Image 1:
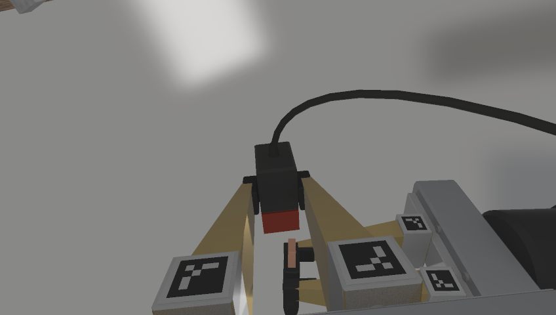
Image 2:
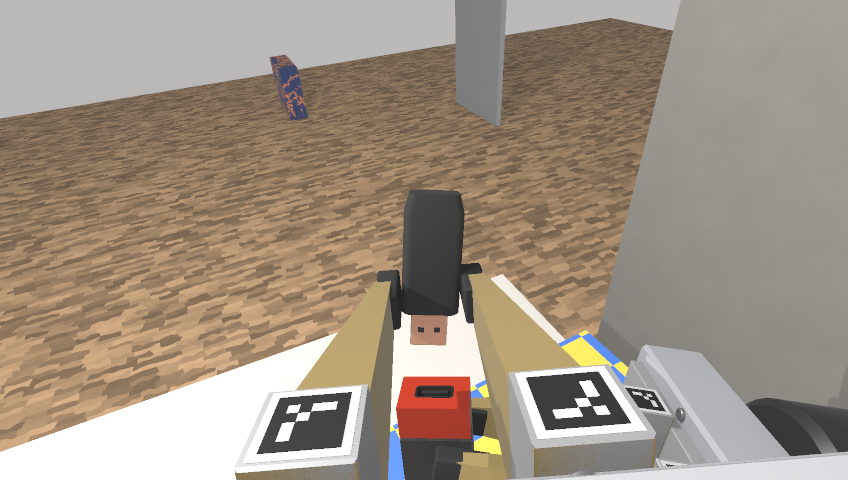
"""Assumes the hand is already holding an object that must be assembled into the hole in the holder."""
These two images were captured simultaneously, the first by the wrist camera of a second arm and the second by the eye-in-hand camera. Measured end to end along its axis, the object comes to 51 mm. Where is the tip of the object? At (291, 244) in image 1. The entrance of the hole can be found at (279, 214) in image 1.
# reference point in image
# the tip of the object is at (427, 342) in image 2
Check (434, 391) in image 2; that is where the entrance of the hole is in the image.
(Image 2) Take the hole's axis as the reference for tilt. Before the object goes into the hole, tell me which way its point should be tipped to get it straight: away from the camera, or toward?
Away
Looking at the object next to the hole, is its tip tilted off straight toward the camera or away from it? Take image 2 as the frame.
Its tip is tilted off toward the camera.
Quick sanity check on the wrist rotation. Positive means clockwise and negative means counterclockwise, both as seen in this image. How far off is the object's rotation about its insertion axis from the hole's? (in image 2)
-8°
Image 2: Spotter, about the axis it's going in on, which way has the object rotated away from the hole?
Counterclockwise
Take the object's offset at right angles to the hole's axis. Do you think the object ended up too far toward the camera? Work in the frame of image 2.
Yes
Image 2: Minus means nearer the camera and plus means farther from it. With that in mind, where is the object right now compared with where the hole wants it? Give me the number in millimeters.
-5.9 mm
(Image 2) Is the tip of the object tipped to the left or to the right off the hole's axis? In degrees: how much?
7° left
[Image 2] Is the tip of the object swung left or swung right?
It's swung left.
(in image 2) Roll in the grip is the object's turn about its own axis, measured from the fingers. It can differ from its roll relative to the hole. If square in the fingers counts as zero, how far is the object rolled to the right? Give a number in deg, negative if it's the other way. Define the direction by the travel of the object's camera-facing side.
1
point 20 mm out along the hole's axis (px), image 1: (281, 240)
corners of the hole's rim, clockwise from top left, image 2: (418, 387), (452, 387), (451, 396), (416, 396)
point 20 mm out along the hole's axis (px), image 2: (430, 344)
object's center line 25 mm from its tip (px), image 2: (431, 272)
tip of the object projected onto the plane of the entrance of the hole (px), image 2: (433, 402)
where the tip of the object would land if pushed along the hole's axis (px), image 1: (289, 213)
